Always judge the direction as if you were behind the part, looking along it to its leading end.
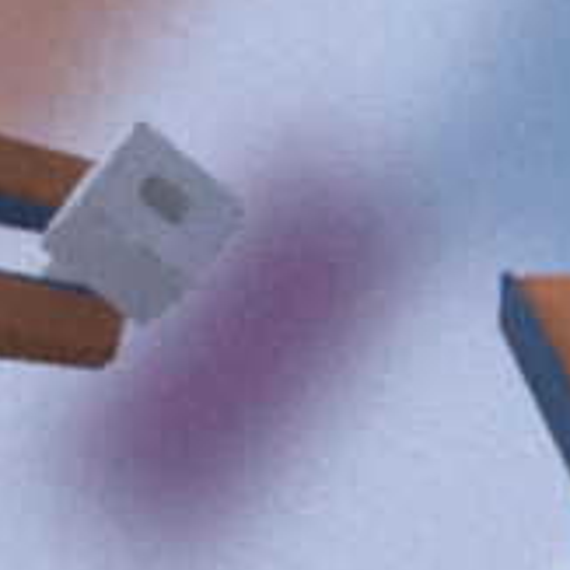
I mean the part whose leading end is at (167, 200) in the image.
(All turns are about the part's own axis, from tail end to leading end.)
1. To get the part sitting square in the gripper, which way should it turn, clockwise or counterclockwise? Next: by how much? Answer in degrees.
clockwise, 18 deg
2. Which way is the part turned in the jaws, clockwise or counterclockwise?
counterclockwise
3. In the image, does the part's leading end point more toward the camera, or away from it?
toward
